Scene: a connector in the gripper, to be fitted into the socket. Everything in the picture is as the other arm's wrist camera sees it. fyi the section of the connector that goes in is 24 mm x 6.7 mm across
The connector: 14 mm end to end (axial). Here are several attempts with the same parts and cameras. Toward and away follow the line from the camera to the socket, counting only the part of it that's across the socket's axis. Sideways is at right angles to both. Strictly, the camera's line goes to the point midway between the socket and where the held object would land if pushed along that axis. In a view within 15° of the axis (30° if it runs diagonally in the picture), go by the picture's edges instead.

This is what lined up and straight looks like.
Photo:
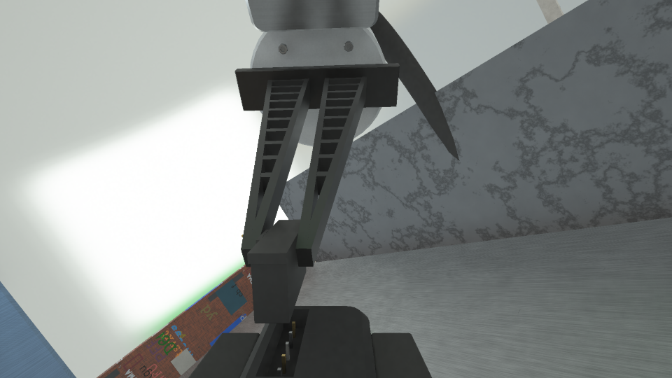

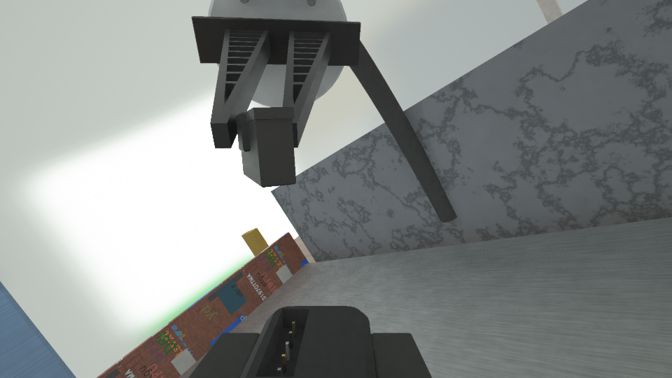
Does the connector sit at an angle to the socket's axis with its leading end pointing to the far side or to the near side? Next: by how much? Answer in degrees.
Far side, 2°
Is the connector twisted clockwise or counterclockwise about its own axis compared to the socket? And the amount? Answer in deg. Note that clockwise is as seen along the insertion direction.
Counterclockwise, 26°
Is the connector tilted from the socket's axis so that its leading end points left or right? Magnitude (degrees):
Right, 2°
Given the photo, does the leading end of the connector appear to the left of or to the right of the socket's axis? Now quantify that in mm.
Left, 2.8 mm

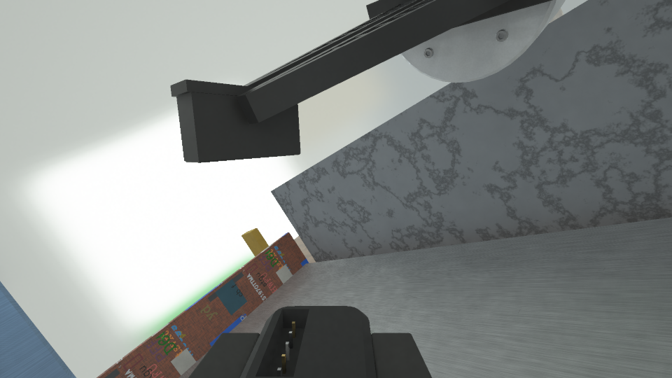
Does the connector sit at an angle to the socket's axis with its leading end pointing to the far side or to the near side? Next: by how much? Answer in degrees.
Far side, 1°
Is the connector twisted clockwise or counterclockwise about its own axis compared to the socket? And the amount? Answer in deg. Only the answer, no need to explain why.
Clockwise, 41°
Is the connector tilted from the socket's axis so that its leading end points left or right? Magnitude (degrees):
Right, 1°
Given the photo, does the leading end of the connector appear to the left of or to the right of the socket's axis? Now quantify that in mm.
Left, 6.3 mm

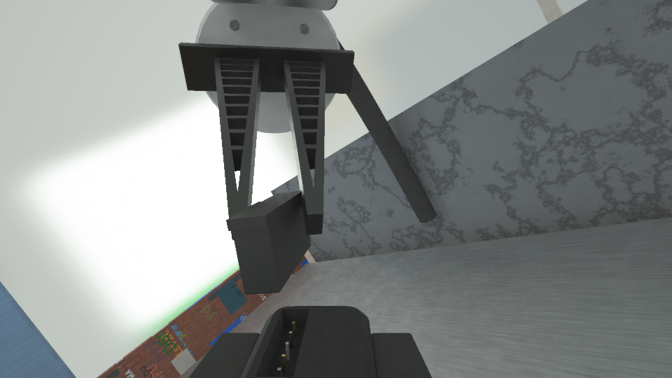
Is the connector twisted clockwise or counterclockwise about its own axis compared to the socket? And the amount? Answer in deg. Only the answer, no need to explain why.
Clockwise, 6°
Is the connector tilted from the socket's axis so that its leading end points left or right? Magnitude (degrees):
Right, 7°
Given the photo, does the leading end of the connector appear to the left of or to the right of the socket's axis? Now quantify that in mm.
Right, 0.1 mm

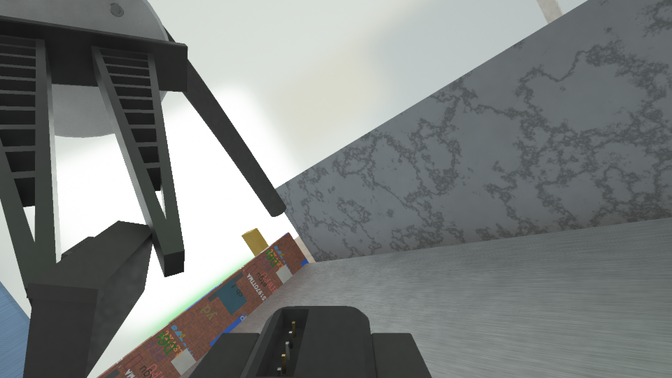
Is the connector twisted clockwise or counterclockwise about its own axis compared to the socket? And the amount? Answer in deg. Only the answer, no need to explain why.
Counterclockwise, 17°
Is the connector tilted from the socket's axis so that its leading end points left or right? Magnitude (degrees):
Left, 14°
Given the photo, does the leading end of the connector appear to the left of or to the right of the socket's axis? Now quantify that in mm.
Left, 33.3 mm

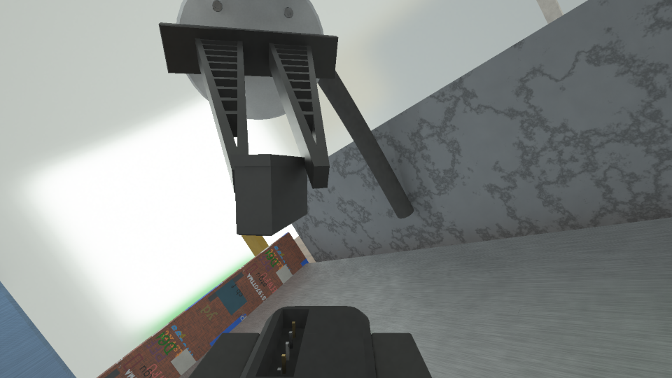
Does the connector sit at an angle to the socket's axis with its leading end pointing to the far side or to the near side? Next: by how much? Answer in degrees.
Near side, 3°
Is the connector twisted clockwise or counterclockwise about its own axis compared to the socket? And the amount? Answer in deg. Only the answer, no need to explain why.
Clockwise, 7°
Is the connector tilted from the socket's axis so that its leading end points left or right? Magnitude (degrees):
Left, 2°
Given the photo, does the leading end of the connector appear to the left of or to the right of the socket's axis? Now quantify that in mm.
Left, 0.7 mm

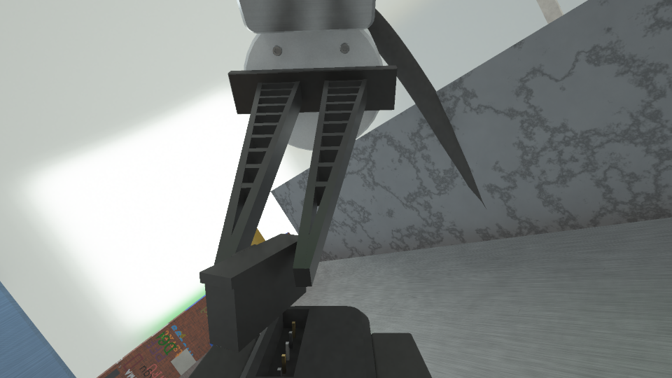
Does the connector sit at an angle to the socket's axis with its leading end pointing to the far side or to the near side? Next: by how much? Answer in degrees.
0°
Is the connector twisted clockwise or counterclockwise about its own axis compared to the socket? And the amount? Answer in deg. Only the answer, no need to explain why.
Clockwise, 22°
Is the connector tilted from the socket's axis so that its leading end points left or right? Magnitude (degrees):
0°
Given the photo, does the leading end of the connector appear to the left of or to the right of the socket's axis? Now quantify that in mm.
Left, 4.5 mm
